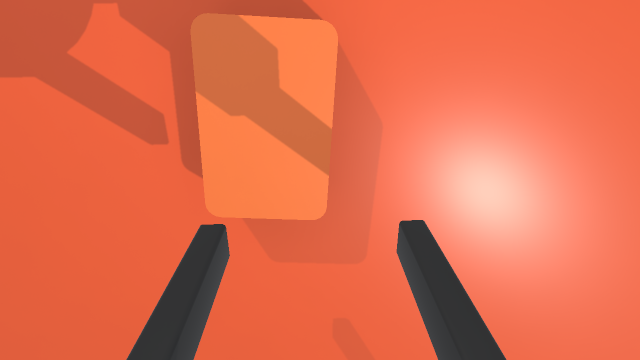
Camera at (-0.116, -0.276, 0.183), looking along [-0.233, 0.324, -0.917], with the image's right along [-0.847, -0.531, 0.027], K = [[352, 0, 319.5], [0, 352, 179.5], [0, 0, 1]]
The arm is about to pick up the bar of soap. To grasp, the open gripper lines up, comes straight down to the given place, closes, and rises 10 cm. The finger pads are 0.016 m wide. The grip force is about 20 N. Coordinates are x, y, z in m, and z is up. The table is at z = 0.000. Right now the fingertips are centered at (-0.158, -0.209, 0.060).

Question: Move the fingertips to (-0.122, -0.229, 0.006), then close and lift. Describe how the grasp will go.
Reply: It's held firmly, and lifts cleanly.

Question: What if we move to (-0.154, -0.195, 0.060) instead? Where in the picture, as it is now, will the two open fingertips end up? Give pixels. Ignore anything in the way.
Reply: (205, 259) and (370, 256)

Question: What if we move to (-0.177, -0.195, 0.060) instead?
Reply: (253, 282) and (411, 278)

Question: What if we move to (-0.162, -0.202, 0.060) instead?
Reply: (228, 256) and (392, 252)
